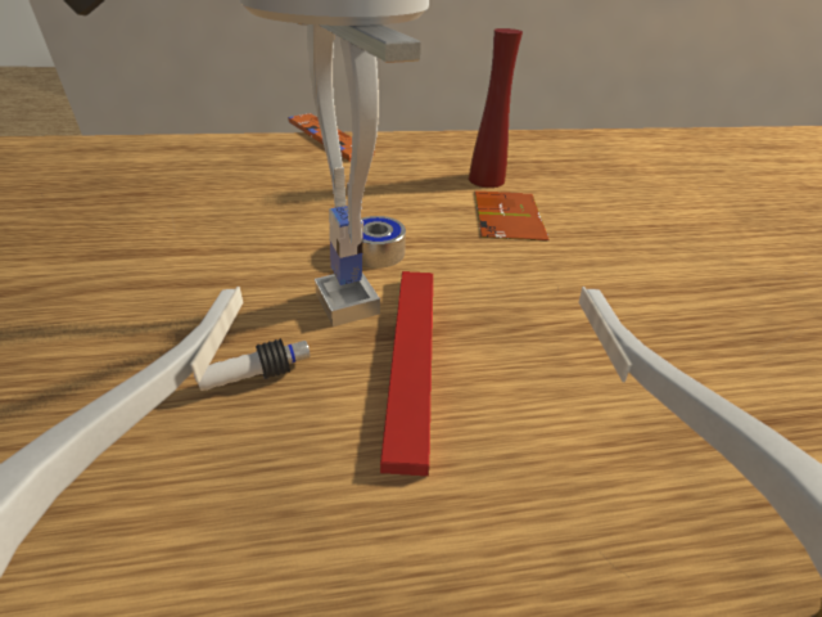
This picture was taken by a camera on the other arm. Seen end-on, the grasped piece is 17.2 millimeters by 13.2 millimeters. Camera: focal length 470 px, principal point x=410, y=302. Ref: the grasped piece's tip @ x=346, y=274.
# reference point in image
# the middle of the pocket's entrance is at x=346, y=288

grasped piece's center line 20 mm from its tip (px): x=345, y=248
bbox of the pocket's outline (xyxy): [323, 272, 370, 304]
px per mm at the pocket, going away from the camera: 1.0
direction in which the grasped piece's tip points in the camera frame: [-0.09, 0.70, 0.70]
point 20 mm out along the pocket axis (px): x=344, y=259
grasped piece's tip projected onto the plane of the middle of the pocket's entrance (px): x=346, y=283
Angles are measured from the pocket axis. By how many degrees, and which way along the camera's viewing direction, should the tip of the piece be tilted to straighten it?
6.7° toward the camera
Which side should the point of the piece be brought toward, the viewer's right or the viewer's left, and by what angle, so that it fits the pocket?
The viewer's right, 2.3°
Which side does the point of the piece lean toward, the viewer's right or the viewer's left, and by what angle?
The viewer's left, 2.3°
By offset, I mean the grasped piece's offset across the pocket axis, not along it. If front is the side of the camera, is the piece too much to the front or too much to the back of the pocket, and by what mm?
Too much to the back, 5 mm.
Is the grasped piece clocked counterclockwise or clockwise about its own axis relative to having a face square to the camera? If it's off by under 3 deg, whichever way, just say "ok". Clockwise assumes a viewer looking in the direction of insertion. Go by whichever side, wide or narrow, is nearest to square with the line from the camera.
counterclockwise
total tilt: 7.1 deg
